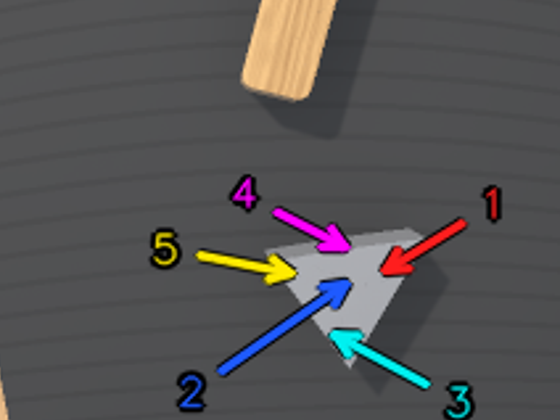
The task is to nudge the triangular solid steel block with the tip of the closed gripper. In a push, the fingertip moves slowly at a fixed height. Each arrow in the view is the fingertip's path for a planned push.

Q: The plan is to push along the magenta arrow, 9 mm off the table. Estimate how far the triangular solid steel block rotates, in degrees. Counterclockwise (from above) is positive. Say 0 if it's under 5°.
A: -13
